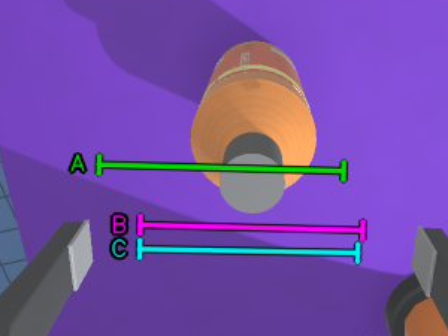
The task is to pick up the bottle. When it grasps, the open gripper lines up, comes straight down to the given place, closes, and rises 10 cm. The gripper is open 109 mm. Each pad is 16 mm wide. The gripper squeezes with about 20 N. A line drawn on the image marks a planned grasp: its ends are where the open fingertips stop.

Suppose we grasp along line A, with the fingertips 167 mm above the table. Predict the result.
It's held firmly, and lifts cleanly.
